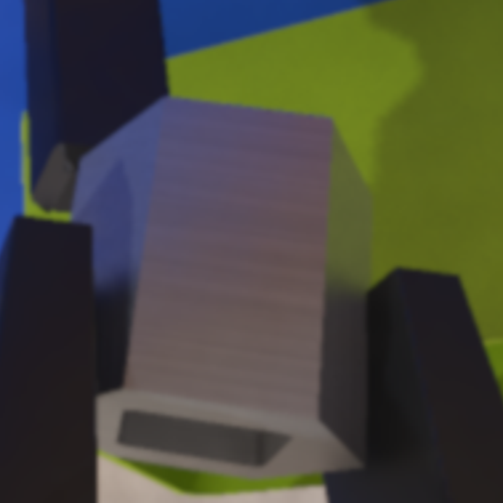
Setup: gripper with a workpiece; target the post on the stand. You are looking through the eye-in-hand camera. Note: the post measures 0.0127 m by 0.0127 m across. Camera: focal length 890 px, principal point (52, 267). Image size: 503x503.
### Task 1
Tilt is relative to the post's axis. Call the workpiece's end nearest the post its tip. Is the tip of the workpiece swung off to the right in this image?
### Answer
Yes.

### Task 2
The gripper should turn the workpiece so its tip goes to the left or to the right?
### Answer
So the tip goes to the left.

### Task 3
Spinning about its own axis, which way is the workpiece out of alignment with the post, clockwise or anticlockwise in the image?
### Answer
It's out anticlockwise.

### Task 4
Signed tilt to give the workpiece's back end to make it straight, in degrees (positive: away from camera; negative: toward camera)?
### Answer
+2°

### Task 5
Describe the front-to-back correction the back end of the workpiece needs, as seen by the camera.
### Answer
Leaning away from the camera

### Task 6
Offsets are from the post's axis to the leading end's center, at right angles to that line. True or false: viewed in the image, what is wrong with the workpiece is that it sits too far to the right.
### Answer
True

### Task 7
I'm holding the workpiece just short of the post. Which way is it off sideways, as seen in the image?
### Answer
Right.

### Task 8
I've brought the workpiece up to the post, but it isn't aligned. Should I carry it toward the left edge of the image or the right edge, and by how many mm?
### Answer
The left edge, 12.2 mm

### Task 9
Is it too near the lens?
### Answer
Yes

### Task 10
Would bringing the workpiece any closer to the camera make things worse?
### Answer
Yes
